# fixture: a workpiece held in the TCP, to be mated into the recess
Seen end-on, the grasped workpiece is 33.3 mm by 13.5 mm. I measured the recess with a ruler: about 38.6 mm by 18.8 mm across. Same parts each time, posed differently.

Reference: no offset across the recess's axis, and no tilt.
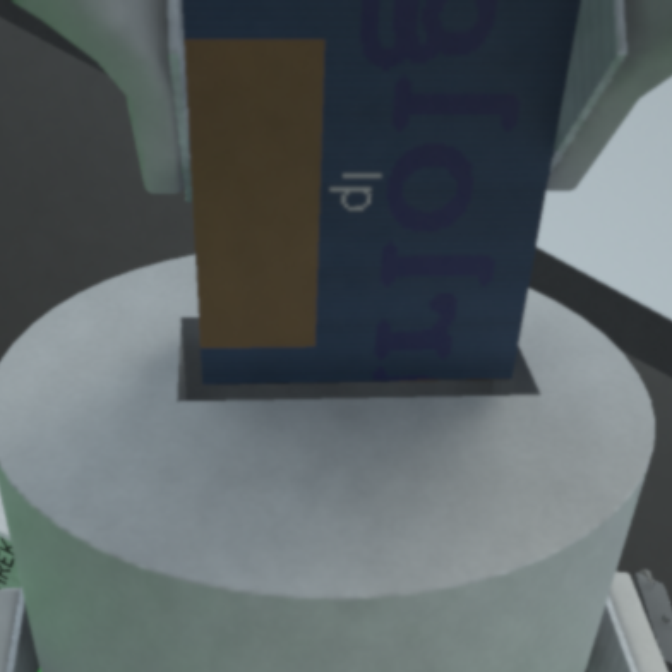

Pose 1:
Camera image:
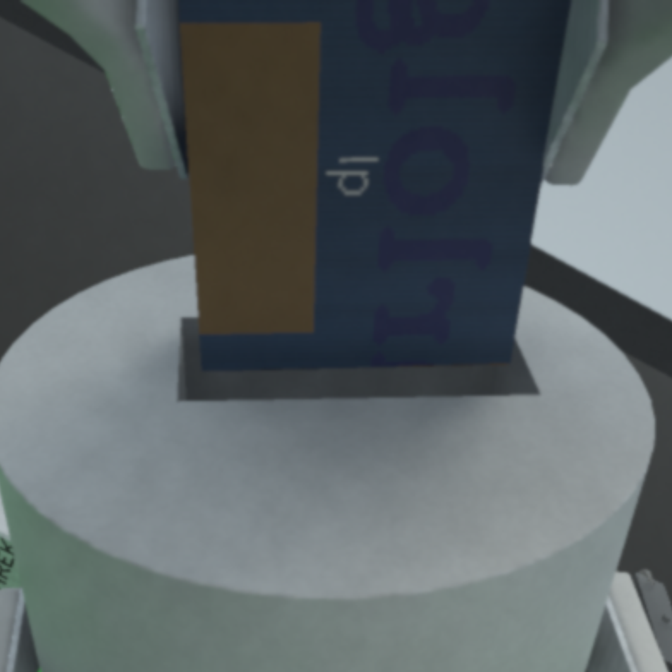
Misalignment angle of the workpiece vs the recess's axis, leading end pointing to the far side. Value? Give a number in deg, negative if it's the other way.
0
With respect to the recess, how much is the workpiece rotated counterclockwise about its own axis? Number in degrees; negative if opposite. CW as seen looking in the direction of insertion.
0
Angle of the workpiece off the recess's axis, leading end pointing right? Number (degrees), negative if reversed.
0
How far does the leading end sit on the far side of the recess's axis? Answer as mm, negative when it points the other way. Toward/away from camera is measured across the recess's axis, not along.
1

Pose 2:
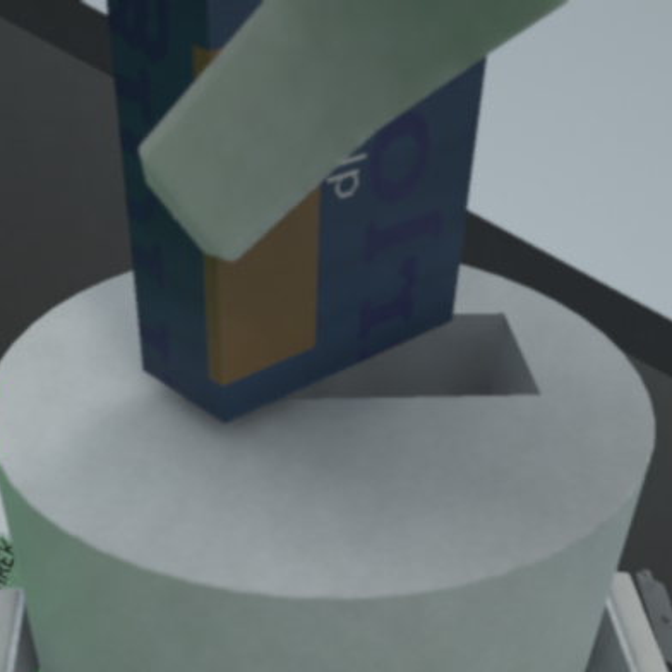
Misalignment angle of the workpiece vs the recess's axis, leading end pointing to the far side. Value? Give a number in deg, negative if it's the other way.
0
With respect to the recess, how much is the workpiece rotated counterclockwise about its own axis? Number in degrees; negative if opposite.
38
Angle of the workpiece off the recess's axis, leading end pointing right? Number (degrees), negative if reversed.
0
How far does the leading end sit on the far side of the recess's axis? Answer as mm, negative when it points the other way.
-2

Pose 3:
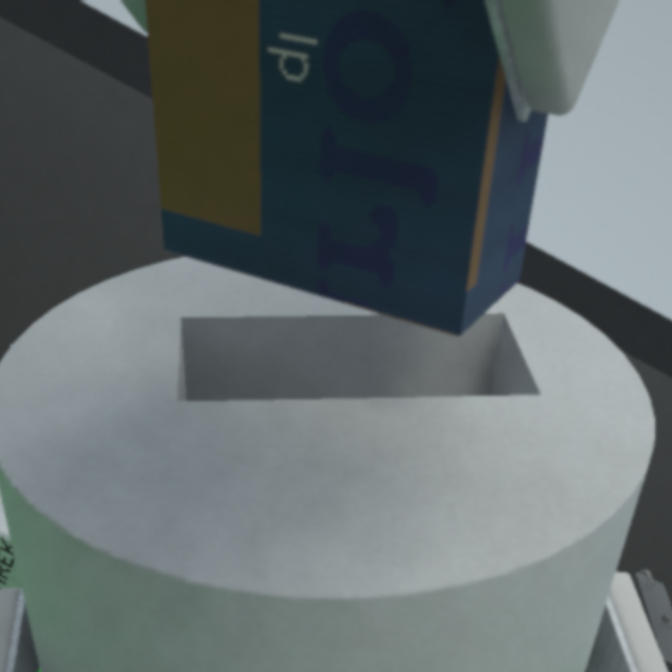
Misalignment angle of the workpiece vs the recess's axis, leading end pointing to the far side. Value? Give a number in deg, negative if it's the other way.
0
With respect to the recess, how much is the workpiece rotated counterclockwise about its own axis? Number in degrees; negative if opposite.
-35
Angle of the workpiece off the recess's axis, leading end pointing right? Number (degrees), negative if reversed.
0
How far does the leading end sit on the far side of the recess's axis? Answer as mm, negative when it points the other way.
-5

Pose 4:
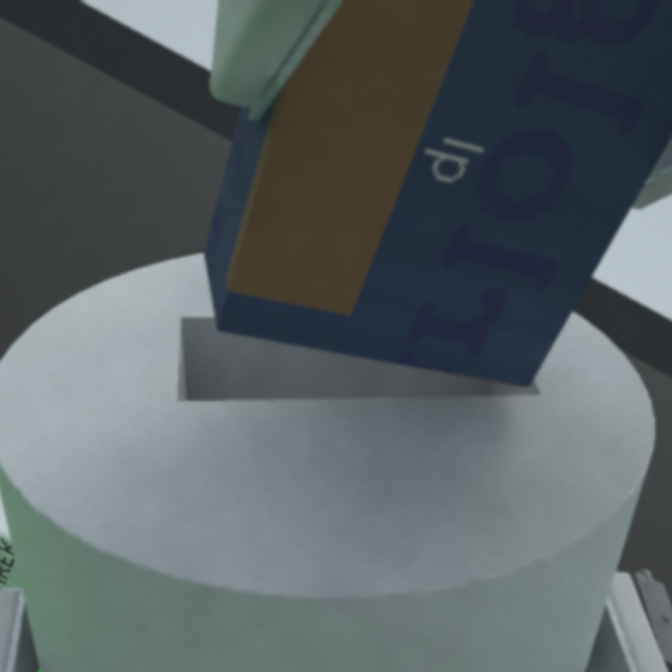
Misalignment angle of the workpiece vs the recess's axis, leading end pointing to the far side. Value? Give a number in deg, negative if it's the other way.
3
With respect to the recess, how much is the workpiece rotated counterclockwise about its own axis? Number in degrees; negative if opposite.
6
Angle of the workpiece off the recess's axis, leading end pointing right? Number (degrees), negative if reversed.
-17
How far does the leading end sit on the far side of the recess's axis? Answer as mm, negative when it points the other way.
-7

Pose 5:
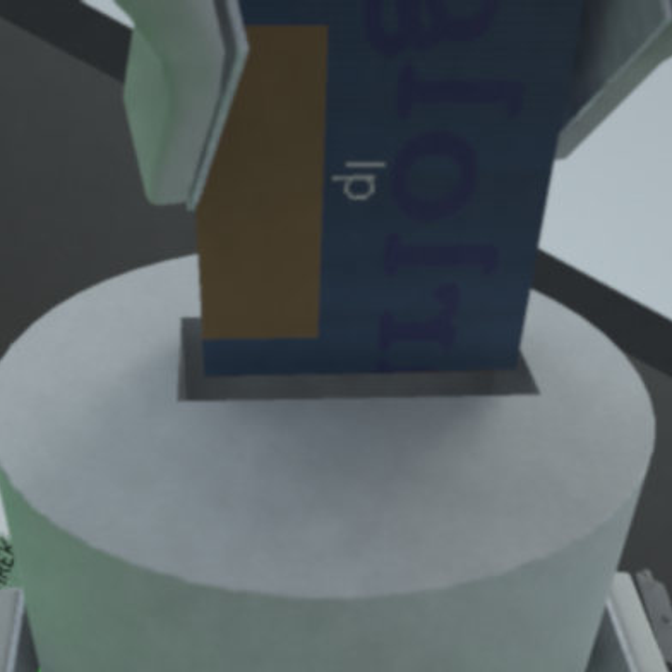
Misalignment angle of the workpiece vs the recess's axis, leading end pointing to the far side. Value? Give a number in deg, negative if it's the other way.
0
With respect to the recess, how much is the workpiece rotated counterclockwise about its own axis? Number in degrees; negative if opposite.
0
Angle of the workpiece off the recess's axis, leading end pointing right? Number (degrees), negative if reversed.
0

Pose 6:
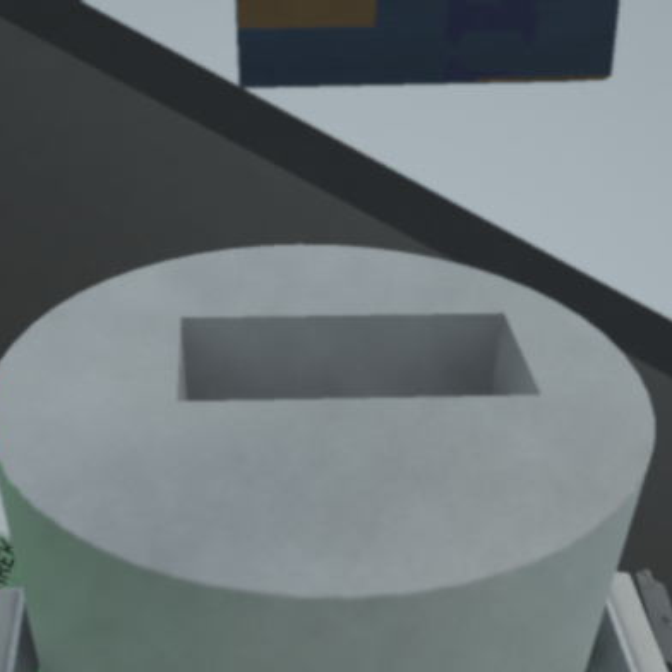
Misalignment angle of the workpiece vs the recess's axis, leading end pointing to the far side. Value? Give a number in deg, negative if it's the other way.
-16
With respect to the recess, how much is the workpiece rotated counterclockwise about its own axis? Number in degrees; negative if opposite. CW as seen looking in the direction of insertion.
0
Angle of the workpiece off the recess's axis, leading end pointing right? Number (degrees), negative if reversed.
3
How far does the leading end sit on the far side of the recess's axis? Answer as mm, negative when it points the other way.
2

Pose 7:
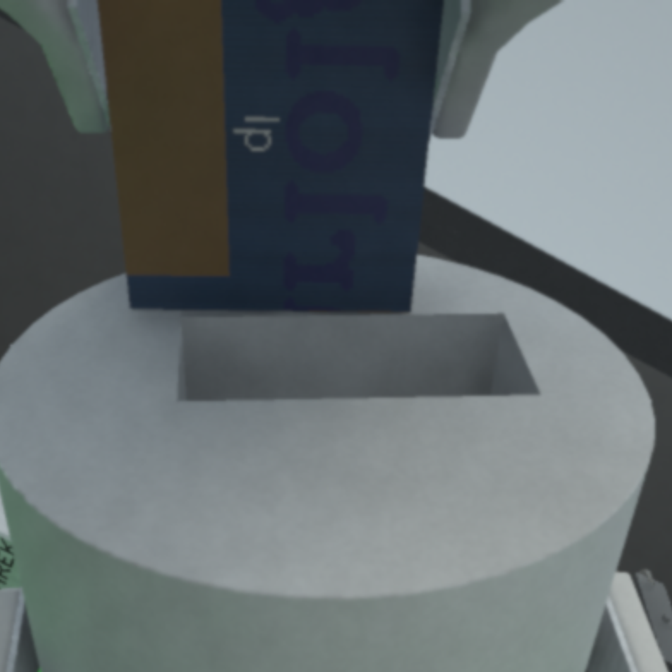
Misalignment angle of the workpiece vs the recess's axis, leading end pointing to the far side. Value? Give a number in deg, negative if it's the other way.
2
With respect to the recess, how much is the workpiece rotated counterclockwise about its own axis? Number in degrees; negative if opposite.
-3
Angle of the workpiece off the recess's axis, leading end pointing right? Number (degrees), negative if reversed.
0
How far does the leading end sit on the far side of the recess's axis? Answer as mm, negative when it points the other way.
16
